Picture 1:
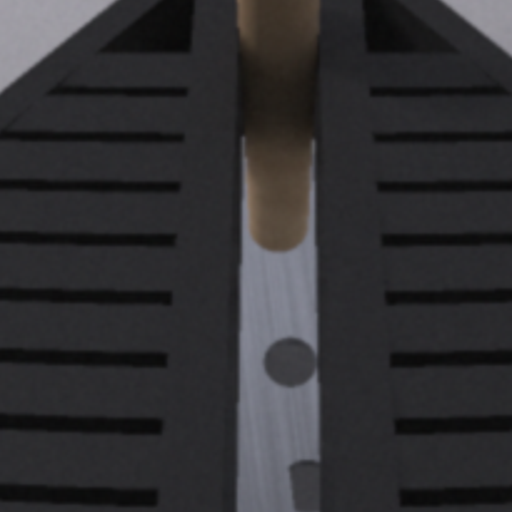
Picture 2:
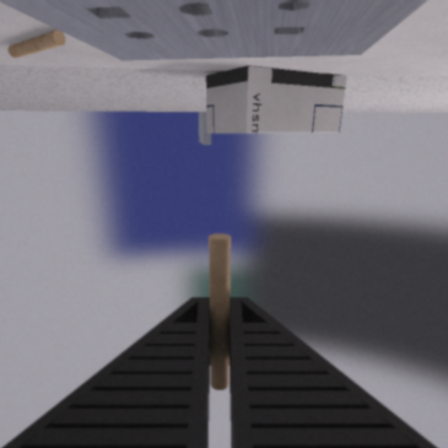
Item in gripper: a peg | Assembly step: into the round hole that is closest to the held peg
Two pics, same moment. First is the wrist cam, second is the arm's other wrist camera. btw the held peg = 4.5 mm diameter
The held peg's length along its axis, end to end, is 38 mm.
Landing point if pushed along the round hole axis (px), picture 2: [219, 33]
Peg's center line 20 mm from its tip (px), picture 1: [278, 100]
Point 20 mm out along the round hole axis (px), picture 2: [213, 161]
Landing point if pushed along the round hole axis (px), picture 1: [278, 361]
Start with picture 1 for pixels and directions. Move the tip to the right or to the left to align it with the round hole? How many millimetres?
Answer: 1.2 mm right
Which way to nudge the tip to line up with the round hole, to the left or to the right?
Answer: Right
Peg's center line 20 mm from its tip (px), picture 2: [219, 321]
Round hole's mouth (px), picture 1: [290, 362]
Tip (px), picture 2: [219, 236]
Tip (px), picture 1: [278, 225]
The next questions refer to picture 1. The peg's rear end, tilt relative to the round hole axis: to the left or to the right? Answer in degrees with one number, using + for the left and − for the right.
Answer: 0
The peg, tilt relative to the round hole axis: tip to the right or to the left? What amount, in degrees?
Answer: 0 deg
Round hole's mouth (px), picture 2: [212, 33]
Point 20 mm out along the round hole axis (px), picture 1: [292, 293]
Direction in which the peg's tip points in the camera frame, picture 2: [0.00, -0.91, -0.42]
